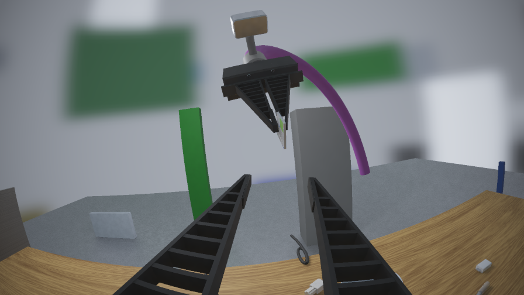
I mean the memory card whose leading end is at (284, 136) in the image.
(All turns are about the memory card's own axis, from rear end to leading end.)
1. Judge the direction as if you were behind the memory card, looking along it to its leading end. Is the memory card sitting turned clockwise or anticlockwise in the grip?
Anticlockwise
